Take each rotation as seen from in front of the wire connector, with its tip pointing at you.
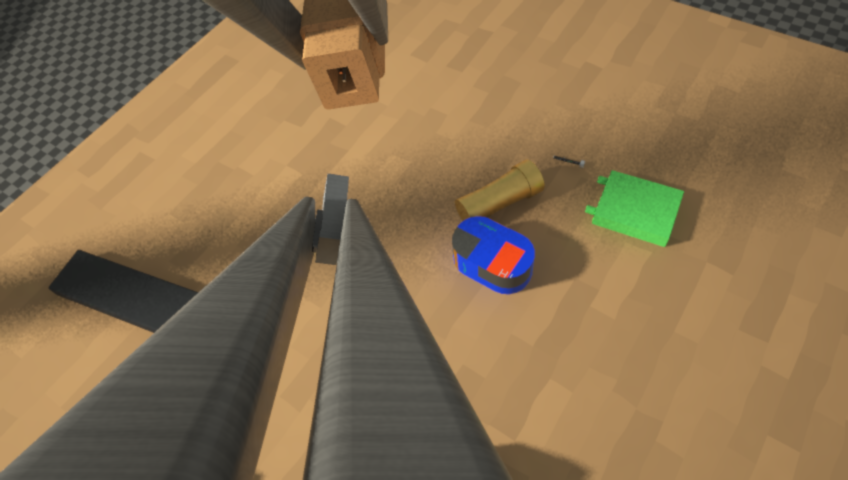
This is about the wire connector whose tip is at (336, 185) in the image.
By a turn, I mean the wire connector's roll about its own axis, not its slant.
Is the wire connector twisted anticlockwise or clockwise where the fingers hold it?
anticlockwise
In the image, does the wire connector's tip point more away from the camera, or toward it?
away
